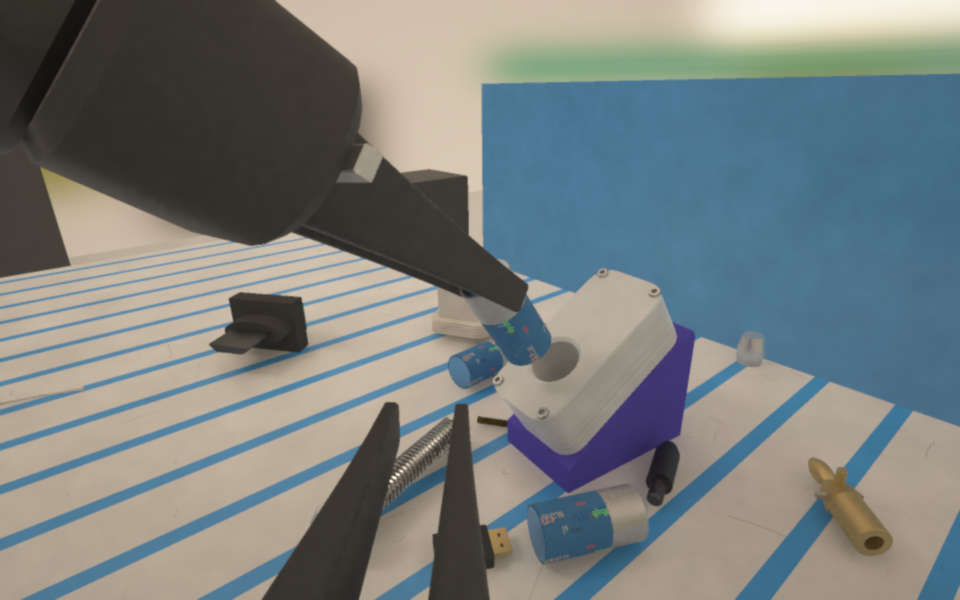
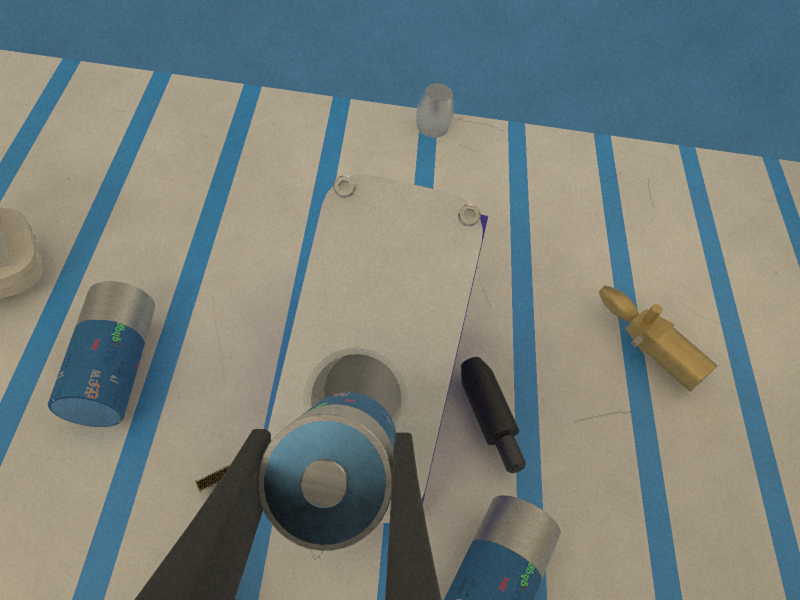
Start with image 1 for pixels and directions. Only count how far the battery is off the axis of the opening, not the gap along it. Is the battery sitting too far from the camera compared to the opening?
No
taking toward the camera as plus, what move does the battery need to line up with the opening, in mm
-4.5 mm
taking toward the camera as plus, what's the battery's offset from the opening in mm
+4.5 mm
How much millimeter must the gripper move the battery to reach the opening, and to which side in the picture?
7.5 mm to the right
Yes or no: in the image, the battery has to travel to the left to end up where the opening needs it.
No
